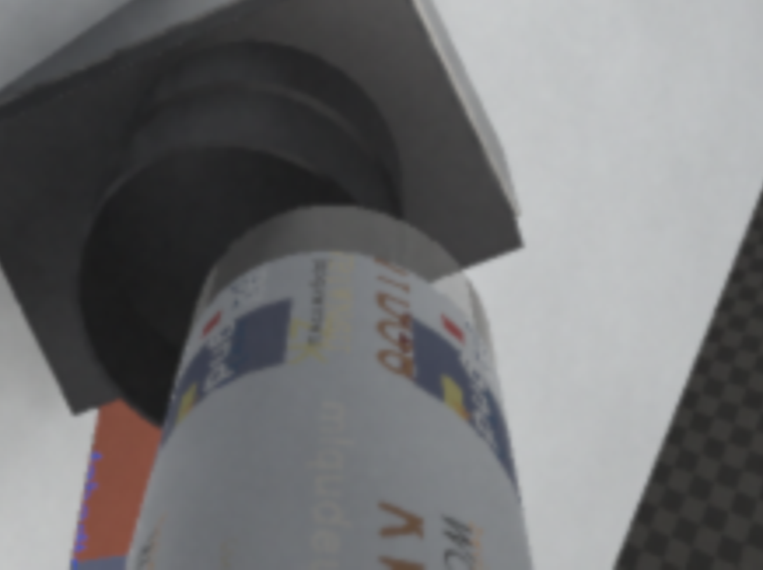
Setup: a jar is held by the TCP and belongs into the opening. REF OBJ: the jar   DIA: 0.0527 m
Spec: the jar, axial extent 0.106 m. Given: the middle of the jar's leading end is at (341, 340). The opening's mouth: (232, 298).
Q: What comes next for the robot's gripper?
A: Move the jar 21.0 mm to the left and 3.8 mm further from the camera. Then push it straight in.
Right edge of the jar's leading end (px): (479, 367)
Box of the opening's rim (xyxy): [78, 146, 391, 447]
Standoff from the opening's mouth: 9.5 mm
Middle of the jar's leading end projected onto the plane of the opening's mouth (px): (343, 301)
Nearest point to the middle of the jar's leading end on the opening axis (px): (223, 337)
